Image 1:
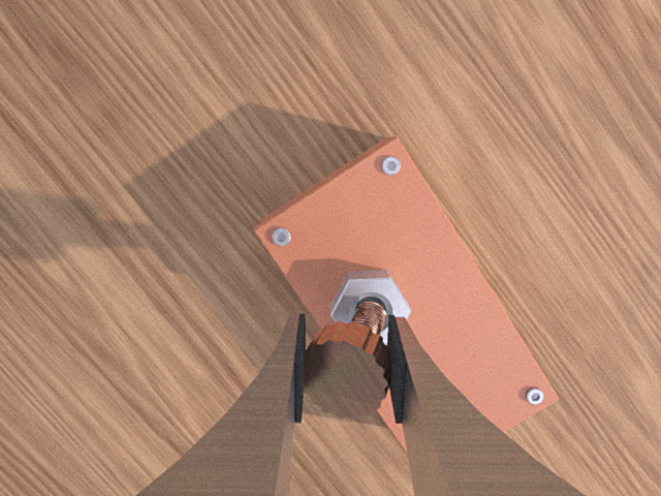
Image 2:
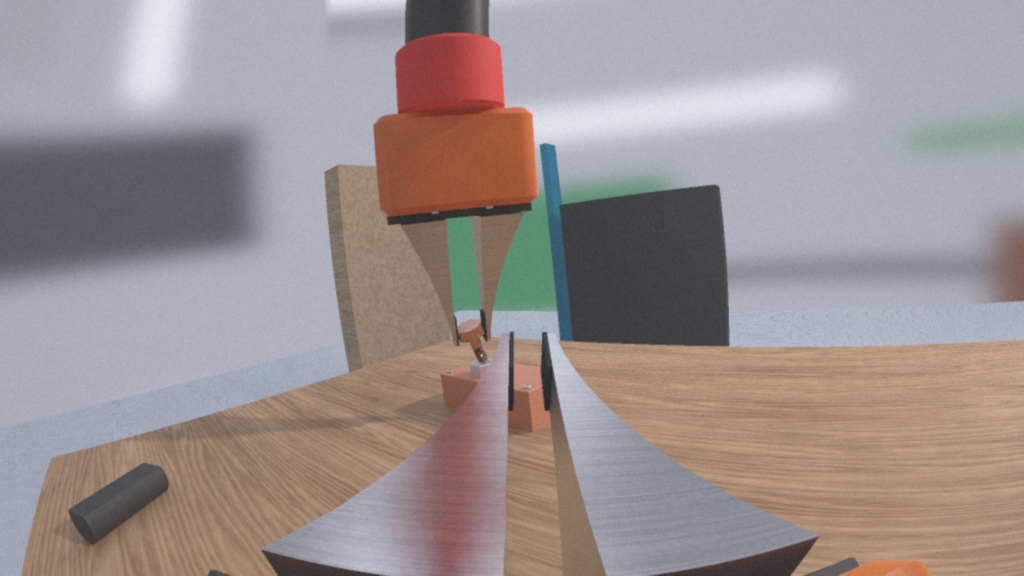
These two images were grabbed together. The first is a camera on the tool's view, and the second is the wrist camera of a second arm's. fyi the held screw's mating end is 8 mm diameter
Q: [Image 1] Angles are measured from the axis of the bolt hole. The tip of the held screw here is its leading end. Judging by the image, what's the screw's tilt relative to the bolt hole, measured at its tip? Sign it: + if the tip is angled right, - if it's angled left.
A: 18.7°
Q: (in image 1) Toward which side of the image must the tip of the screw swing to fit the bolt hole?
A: Left
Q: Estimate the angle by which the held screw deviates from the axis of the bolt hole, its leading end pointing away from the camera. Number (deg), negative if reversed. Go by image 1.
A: -6.8
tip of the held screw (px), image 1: (371, 314)
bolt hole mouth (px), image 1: (371, 313)
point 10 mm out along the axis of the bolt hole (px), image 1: (374, 325)
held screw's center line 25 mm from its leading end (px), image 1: (346, 369)
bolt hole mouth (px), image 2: (483, 361)
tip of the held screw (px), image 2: (483, 359)
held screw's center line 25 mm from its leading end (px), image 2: (470, 330)
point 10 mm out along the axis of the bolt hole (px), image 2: (481, 348)
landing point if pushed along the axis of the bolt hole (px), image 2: (483, 361)
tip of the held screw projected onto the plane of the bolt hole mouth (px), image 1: (370, 313)
